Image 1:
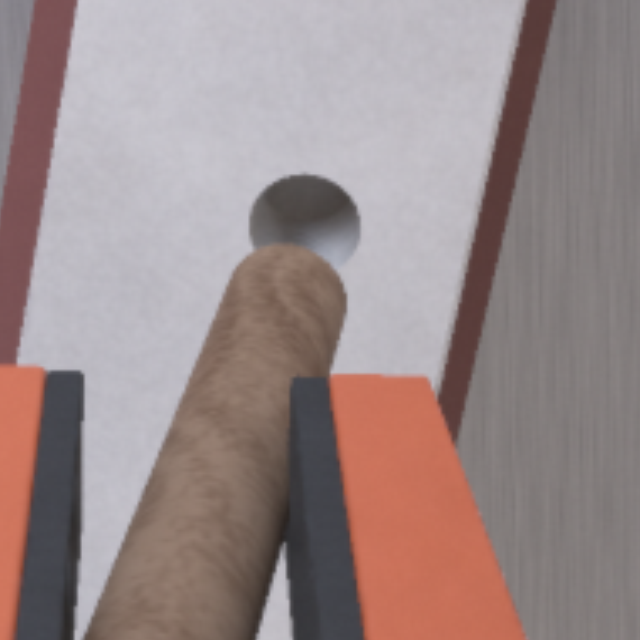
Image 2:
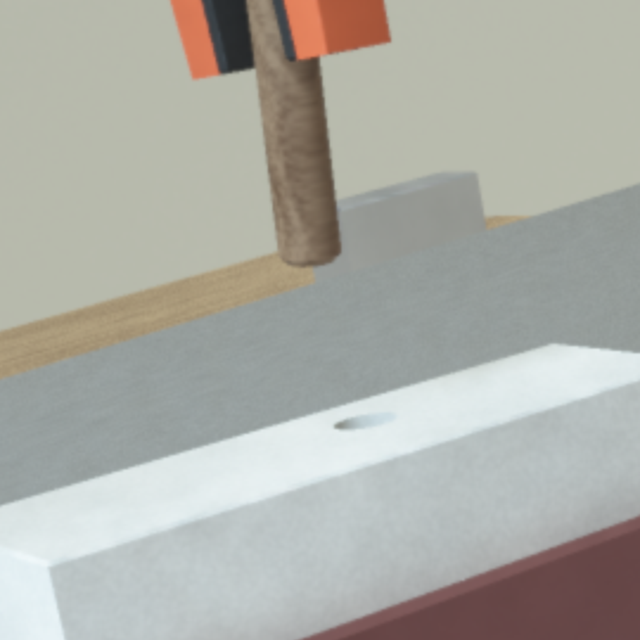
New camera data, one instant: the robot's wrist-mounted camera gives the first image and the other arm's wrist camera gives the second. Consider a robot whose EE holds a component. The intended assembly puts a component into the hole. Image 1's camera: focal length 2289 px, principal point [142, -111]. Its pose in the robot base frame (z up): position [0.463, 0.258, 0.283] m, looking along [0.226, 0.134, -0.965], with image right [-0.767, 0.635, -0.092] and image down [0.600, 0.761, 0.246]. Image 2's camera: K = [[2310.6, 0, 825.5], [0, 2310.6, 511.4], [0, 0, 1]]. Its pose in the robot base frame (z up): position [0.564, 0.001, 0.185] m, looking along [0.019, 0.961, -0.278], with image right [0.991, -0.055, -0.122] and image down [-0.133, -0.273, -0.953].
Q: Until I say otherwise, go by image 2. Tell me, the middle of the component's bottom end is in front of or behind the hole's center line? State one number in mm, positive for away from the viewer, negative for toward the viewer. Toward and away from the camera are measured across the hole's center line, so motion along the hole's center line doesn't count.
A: -3.5
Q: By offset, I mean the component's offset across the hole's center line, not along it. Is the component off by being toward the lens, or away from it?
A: Toward the lens, 3.5 mm.
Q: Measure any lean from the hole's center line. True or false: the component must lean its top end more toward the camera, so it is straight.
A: False
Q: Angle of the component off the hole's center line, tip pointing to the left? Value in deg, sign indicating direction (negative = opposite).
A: 4
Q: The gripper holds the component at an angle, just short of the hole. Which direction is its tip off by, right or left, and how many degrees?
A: Left, 4 degrees
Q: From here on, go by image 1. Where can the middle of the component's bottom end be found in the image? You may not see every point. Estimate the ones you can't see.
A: [288, 294]
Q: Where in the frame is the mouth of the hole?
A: [304, 226]
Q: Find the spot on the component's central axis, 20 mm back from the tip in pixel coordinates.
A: [242, 431]
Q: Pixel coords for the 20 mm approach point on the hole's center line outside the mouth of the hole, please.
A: [298, 339]
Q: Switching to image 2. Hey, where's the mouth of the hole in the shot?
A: [365, 421]
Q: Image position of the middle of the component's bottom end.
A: [311, 261]
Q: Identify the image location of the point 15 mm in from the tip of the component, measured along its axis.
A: [297, 148]
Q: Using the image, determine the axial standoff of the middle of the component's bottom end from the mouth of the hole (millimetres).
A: 23.1
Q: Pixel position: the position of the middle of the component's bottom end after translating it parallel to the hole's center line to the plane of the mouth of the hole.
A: [343, 430]
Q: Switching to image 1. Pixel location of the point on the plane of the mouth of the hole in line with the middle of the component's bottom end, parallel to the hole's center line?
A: [297, 170]
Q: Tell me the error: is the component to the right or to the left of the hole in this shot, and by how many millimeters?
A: To the left, 0.8 millimeters
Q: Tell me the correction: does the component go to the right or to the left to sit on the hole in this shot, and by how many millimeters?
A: To the right, 0.8 millimeters
